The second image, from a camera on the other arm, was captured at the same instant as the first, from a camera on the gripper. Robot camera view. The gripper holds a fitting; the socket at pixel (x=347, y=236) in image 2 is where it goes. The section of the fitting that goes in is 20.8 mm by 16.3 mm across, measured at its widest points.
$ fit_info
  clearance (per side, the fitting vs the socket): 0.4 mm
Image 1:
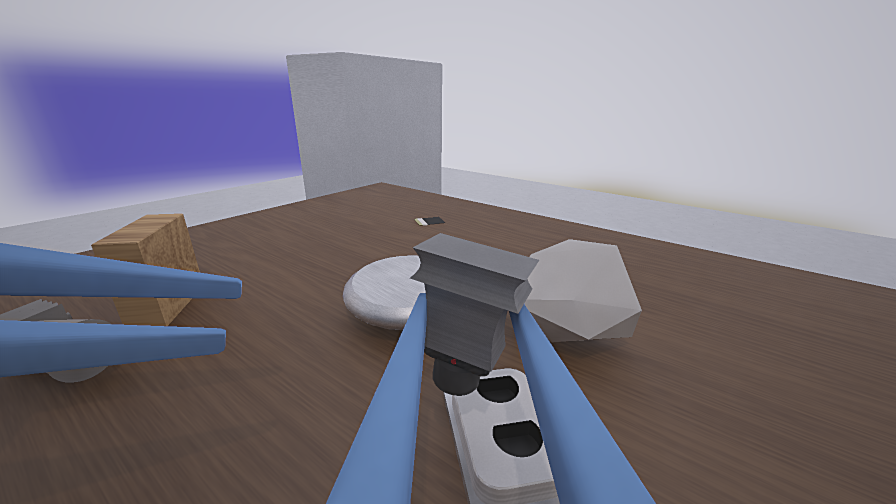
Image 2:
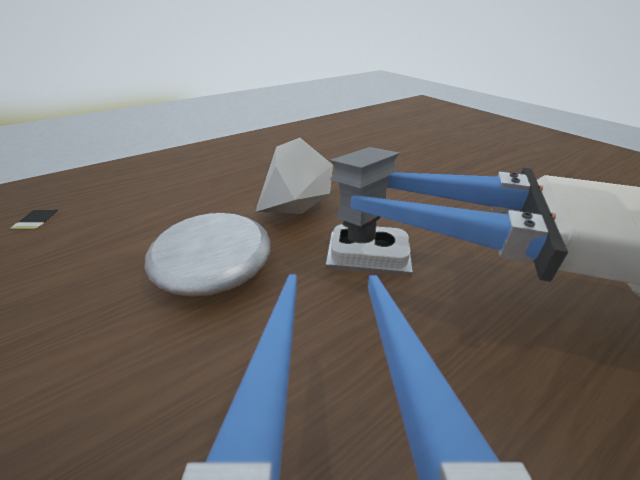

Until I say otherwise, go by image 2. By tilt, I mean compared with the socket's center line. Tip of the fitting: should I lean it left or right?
Left.

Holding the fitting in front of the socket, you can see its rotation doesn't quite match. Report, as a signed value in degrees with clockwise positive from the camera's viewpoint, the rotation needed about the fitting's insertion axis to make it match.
-35 degrees

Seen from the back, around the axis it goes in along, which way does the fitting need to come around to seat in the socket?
Counterclockwise

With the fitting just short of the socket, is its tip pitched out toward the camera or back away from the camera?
Out toward the camera

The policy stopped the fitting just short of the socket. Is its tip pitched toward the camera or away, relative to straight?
Its tip is pitched toward the camera.

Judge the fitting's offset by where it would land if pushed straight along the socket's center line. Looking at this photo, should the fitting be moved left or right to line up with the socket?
It should be moved left.

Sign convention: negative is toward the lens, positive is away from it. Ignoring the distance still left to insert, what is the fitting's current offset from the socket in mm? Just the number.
-24

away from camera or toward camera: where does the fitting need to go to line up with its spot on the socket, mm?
away from camera, 24 mm
